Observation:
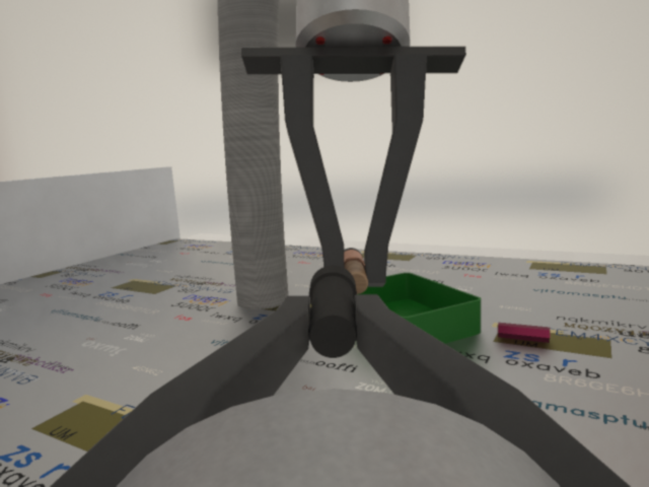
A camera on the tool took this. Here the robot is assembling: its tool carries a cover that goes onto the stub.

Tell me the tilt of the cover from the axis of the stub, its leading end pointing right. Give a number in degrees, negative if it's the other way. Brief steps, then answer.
Leading end at (332, 286)
50 mm back along its center line: (332, 335)
If it were straight, that would be at (333, 322)
The difference has a component of 0.8 px left
At about 2.98 px/mm, that's 0.8 / 2.98 = 0.3 mm
Its rear end leans asin(0.3 / 50) = 0° that way
So: 0
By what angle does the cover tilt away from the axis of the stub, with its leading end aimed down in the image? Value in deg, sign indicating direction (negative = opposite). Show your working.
Leading end at (332, 286)
50 mm back along its center line: (332, 335)
If it were straight, that would be at (333, 322)
The difference has a component of 13.0 px down in the image
At about 2.87 px/mm, that's 13.0 / 2.87 = 4.5 mm
Its rear end leans asin(4.5 / 50) = 5° that way, so its leading end points up in the image
So: -5
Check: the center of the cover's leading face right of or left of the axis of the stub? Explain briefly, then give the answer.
Leading end at (332, 286), stub at (356, 283)
Gap along the axis ≈ 6.6 mm
Pushed straight on, it lands at (332, 283)
Its miss has a component of 23.9 px left
Scale that way ≈ 2.22 px/mm
Offset = 23.9 / 2.22 = 10.8 mm
So: Left
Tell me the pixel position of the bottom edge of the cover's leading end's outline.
(332, 308)
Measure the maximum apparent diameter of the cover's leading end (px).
46 px
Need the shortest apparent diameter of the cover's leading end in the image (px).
43 px
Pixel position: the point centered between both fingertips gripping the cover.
(332, 313)
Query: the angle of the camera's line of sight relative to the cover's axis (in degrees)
19°
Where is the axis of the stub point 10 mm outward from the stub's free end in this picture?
(358, 288)
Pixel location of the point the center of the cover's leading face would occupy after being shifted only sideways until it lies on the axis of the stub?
(357, 286)
